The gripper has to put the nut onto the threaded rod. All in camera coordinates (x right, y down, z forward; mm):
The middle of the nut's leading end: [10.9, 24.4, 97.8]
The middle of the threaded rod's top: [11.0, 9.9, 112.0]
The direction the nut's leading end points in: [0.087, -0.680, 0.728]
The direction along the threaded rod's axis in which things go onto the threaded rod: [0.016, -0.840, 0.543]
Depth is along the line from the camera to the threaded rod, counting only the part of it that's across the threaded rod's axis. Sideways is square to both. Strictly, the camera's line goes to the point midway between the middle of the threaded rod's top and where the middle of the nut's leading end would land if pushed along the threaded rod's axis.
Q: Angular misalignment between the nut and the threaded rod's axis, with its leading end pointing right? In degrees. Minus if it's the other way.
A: 3
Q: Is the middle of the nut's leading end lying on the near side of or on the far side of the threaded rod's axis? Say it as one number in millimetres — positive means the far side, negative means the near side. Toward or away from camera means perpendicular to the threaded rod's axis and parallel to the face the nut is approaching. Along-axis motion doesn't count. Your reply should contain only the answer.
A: -4.1
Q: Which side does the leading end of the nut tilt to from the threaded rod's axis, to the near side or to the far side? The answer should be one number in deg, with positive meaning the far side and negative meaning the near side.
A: 14
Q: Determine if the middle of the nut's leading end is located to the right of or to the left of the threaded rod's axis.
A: Right
